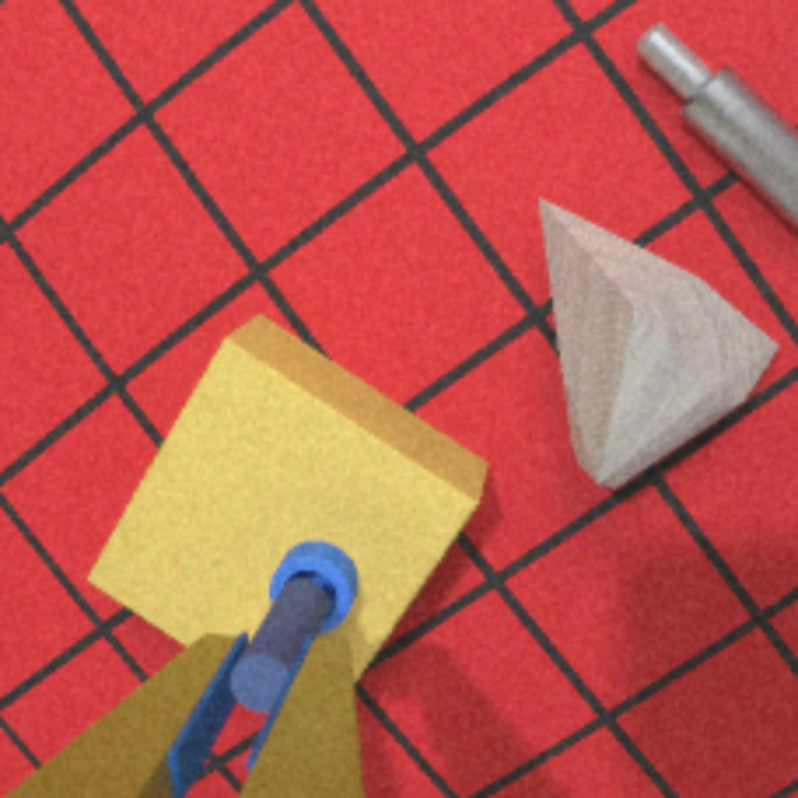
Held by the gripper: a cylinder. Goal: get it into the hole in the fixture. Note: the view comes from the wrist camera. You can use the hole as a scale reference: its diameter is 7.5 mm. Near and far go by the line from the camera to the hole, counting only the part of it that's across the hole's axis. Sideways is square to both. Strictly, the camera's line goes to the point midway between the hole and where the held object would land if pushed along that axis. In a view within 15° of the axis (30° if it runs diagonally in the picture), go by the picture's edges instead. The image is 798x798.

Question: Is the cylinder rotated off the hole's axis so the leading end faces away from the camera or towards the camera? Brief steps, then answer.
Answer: Leading end at x=302, y=603
20 mm back along its center line: x=276, y=654
If it were straight, that would be at x=268, y=669
The difference has a component of 16.2 px towards the camera
At about 7.48 px/mm, that's 16.2 / 7.48 = 2.2 mm
Its tail end leans asin(2.2 / 20) = 6° that way, so its leading end points away from the camera
=> away
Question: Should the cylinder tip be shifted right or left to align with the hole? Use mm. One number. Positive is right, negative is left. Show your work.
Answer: Leading end at x=302, y=603, hole at x=309, y=596
Gap along the axis ≈ 3.0 mm
Pushed straight in, it lands at x=307, y=595
Its miss has a component of 2.4 px left
Scale that way ≈ 7.58 px/mm
Offset = 2.4 / 7.58 = 0.3 mm
=> 0.3
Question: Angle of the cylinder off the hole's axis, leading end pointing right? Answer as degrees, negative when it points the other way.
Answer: 0
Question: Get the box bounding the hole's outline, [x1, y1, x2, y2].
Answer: [282, 569, 337, 621]
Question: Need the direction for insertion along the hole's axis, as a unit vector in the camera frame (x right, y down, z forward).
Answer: [-0.02, -0.18, 0.98]
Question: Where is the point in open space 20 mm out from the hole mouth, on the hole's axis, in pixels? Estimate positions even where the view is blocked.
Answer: x=276, y=659
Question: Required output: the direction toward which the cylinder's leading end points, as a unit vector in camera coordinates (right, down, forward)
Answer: [-0.07, -0.09, 0.99]
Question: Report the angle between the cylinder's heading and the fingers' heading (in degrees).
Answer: 6°
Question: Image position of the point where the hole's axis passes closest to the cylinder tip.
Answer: x=305, y=604
